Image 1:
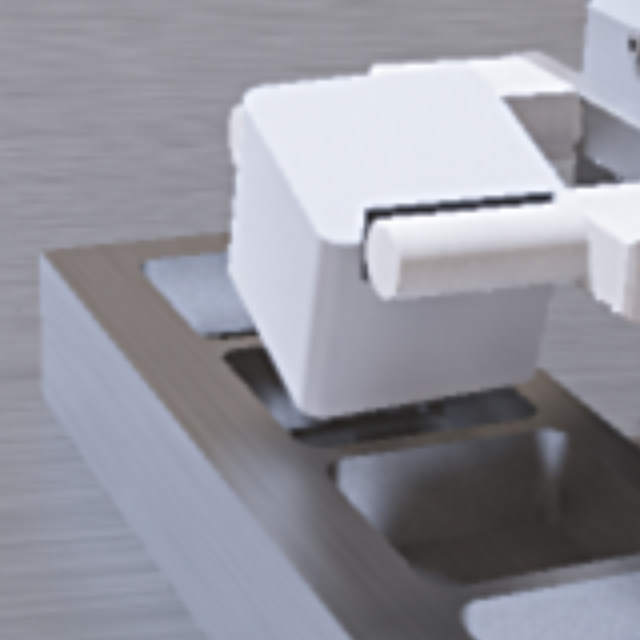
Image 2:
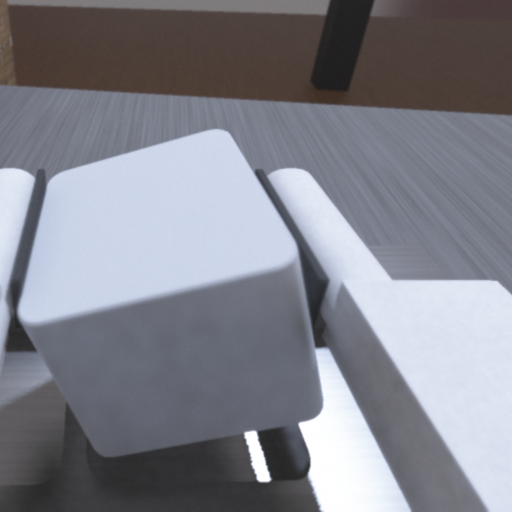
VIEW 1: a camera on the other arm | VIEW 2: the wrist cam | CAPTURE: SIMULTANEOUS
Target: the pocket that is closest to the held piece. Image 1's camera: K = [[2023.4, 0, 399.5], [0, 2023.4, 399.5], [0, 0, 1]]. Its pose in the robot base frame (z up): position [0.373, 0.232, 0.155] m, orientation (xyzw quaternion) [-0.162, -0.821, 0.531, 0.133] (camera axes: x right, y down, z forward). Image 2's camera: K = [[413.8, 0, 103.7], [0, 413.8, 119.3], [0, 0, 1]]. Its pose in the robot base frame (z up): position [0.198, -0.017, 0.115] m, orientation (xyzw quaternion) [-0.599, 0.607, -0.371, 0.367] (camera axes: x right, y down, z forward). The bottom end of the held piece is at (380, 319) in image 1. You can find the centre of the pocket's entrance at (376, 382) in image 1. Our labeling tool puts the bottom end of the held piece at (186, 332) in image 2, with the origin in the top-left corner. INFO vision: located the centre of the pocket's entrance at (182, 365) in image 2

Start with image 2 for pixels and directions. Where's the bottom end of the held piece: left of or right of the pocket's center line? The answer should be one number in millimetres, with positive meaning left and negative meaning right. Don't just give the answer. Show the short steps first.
Bottom at (186, 332), pocket at (182, 365)
Gap along the axis ≈ 10.7 mm
Pushed straight in, it lands at (181, 365)
Its miss has a component of 0.8 px left
Scale that way ≈ 4.94 px/mm
Offset = 0.8 / 4.94 = 0.2 mm
Final answer: +0.2
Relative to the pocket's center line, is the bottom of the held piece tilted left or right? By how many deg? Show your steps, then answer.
Bottom at (186, 332)
30 mm back along its center line: (144, 216)
If it were straight, that would be at (202, 214)
The difference has a component of 56.7 px left
At about 6.02 px/mm, that's 56.7 / 6.02 = 9.4 mm
Its tail end leans asin(9.4 / 30) = 18° that way, so its bottom points right
Final answer: 18 deg right
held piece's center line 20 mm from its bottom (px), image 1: (395, 216)
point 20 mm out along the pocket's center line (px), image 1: (382, 262)
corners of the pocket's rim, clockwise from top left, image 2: (89, 289), (246, 287), (321, 480), (85, 483)
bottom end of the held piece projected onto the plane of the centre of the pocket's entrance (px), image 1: (377, 383)
